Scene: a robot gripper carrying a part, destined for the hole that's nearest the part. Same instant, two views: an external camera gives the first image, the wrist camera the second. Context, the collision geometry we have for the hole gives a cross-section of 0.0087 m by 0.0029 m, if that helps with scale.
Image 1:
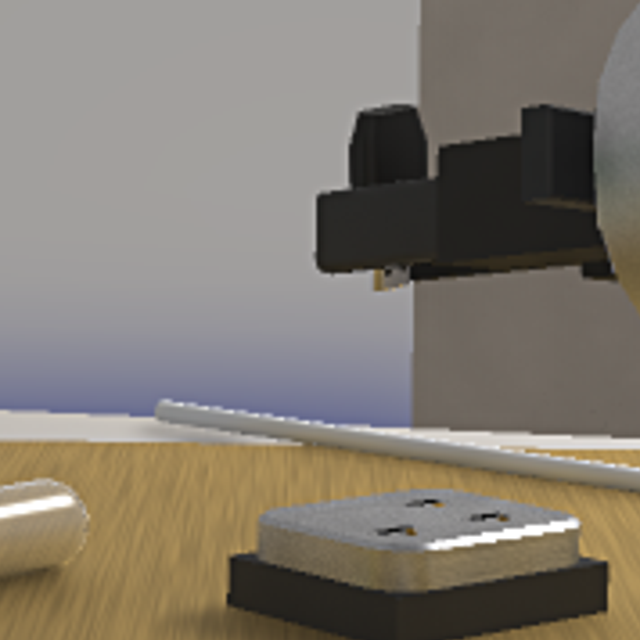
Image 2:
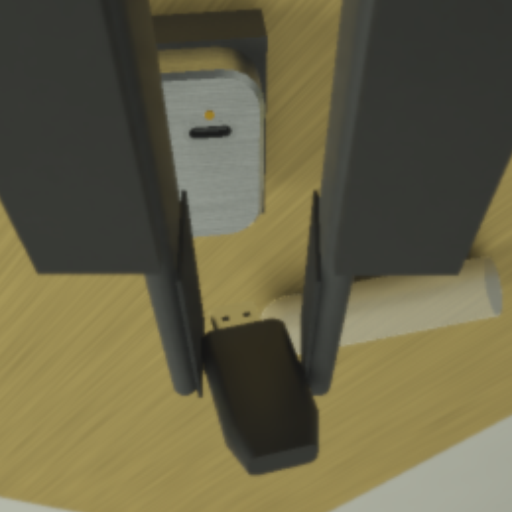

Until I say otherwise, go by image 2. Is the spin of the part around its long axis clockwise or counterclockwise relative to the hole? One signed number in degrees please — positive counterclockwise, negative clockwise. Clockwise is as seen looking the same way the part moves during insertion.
0
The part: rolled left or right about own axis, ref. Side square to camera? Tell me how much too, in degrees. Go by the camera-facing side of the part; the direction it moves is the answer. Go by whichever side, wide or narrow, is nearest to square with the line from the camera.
11° right
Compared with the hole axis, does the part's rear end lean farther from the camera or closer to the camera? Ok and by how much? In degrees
5° closer
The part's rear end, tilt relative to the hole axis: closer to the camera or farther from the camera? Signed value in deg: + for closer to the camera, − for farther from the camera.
5
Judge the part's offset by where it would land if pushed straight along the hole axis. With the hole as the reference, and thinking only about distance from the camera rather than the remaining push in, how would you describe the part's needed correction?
Closer to the camera
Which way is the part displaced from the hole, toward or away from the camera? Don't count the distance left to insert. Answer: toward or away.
away
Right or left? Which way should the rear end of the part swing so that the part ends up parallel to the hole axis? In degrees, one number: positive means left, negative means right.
8
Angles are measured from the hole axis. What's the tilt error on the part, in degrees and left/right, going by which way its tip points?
8° left
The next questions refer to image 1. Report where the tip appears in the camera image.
[391, 287]
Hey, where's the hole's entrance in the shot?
[394, 530]
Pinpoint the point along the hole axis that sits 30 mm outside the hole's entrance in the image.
[398, 364]
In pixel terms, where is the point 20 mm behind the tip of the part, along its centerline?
[388, 177]
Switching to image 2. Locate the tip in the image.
[231, 307]
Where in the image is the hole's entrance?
[210, 132]
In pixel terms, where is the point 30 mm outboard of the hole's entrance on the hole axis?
[224, 241]
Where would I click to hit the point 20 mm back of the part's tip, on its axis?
[261, 397]
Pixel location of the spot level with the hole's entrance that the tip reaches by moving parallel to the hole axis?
[210, 141]
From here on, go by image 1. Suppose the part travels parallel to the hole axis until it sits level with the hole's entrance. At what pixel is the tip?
[386, 528]
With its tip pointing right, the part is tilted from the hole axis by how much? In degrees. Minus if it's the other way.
2
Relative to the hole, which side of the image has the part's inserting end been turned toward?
Right
